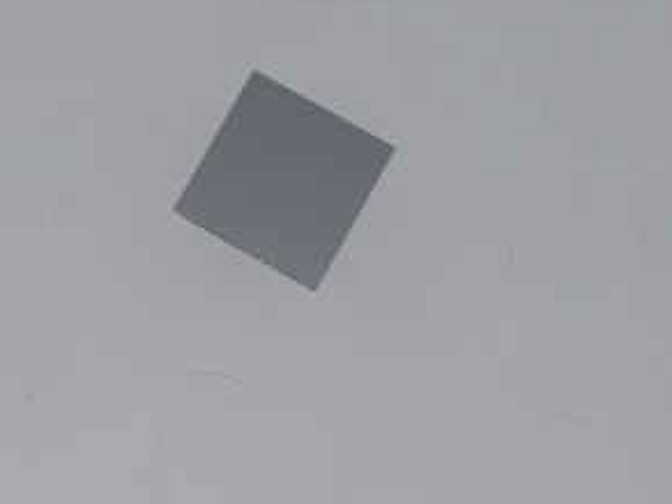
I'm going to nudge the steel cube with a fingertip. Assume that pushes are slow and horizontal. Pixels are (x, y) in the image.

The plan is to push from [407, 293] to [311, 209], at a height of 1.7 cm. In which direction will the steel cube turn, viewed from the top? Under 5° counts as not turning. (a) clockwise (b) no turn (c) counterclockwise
b
